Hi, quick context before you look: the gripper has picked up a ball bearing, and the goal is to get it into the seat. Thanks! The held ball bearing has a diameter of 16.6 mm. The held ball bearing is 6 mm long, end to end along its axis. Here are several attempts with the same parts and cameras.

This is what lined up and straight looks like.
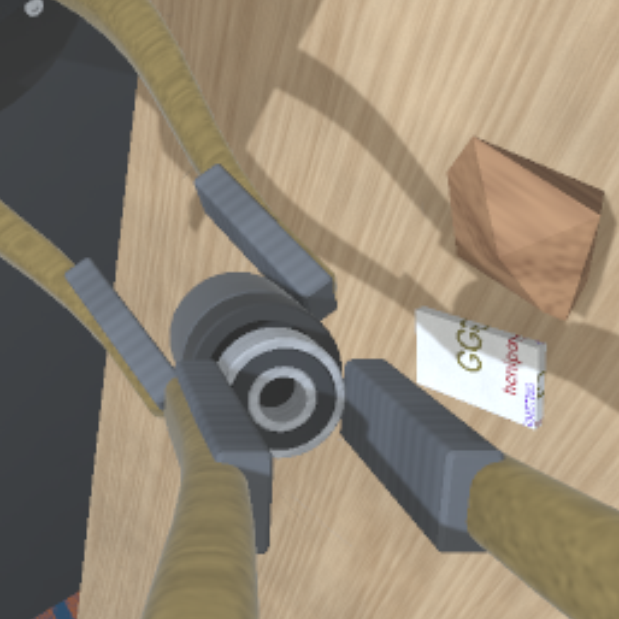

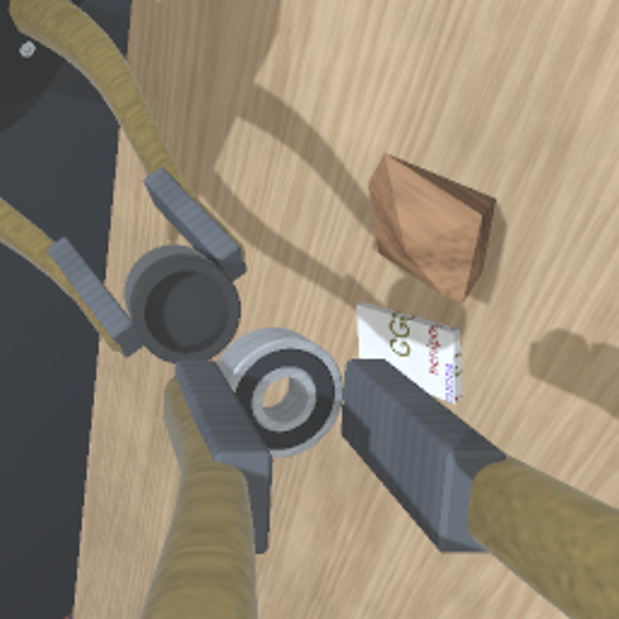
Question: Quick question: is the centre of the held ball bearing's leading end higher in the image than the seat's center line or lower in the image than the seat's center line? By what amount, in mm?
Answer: higher, 1 mm
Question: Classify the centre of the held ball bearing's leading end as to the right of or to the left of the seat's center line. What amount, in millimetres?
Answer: right, 3 mm
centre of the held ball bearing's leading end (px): (267, 385)

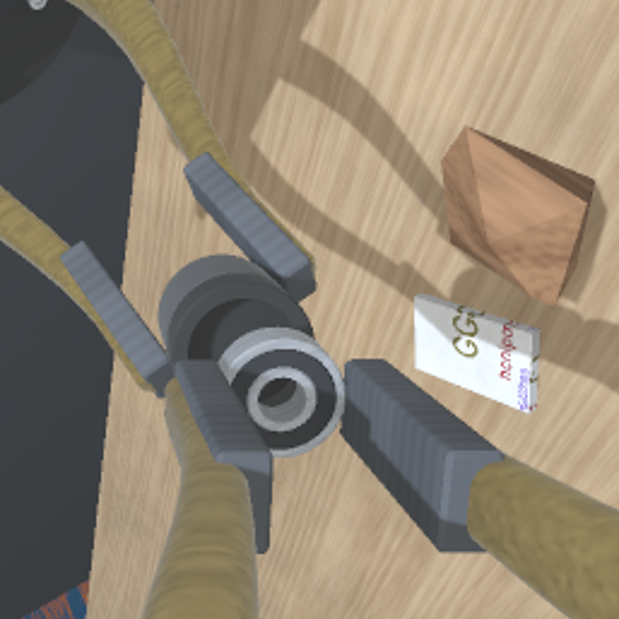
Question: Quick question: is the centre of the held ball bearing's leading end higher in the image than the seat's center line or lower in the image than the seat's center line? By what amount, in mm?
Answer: lower, 1 mm
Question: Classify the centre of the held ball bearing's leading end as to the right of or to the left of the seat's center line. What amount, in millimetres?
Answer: right, 2 mm
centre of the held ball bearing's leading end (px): (273, 385)
